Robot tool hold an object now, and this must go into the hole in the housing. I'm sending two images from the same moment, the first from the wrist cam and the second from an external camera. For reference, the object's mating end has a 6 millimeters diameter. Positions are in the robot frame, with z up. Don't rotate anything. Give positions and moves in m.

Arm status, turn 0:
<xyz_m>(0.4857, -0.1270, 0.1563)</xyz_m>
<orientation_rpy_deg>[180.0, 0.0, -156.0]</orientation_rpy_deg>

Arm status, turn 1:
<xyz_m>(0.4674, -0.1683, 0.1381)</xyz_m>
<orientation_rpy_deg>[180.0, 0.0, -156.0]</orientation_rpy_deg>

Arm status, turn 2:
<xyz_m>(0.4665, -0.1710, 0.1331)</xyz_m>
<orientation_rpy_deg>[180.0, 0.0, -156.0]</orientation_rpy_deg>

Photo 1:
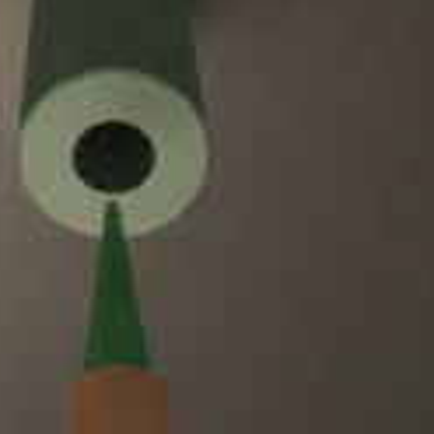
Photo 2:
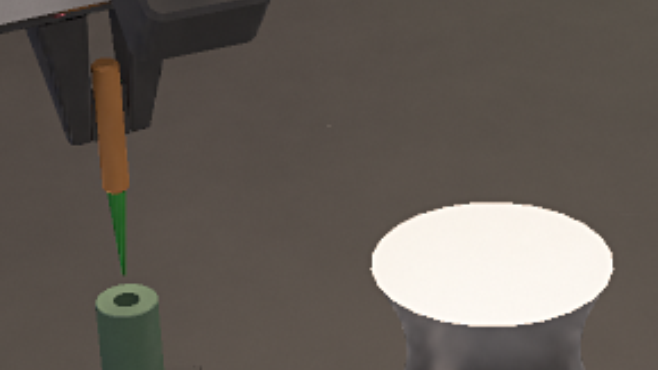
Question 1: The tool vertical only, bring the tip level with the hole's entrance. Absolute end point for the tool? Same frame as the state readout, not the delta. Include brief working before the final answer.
Now at (0.4665, -0.1710, 0.1331)
Move by (0.0000, 0.0000, -0.0084)
x: 0.4665 + 0.0000 = 0.4665
y: -0.1710 + 0.0000 = -0.1710
z: 0.1331 - 0.0084 = 0.1247
Answer: (0.4665, -0.1710, 0.1247)
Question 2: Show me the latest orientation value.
[180.0, 0.0, -156.0]
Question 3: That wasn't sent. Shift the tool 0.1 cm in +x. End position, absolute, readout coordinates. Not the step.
(0.4675, -0.1710, 0.1331)
